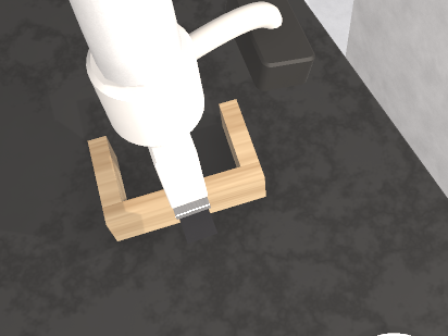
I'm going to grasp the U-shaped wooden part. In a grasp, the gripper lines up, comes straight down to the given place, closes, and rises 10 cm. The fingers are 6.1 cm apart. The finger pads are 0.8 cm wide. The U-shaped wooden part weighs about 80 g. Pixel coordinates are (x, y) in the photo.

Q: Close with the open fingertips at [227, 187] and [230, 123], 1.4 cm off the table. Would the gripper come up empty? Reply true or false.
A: true
